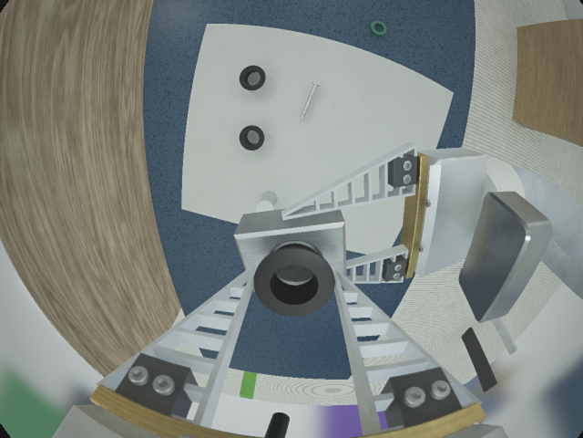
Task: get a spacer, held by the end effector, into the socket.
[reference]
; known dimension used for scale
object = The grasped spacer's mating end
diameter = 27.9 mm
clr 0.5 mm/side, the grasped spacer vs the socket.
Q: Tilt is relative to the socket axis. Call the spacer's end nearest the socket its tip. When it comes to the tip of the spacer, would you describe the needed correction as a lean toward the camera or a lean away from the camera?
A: Toward
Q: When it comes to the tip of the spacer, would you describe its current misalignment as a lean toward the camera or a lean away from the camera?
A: Away
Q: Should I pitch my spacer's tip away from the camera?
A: No.
